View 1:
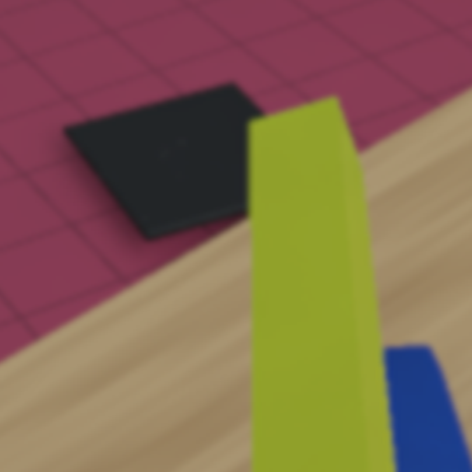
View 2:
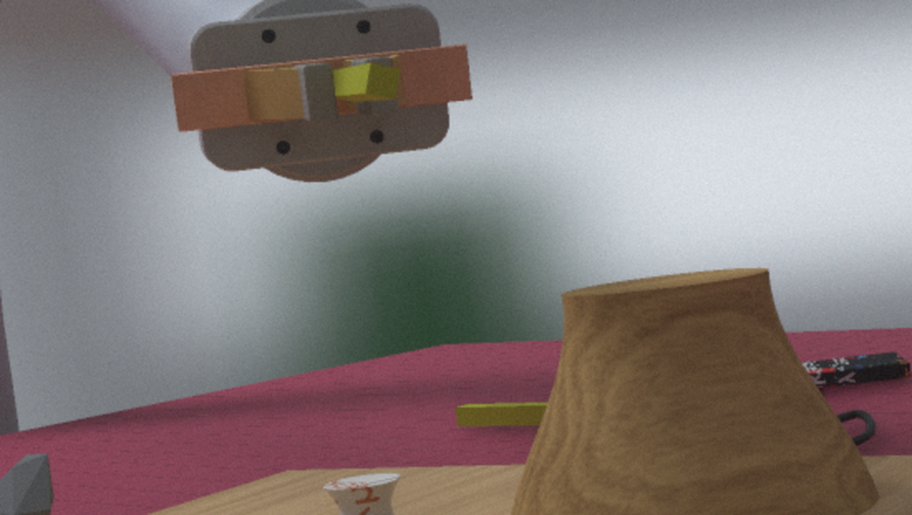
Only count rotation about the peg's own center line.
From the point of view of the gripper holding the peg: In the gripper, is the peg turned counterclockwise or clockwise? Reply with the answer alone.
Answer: Counterclockwise
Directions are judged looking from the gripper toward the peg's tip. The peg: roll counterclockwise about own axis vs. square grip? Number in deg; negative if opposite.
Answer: 17
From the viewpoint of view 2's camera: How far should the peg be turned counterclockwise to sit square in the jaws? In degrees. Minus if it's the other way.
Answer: 17
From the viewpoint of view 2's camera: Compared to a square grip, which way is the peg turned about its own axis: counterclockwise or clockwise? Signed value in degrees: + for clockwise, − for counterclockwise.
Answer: 17
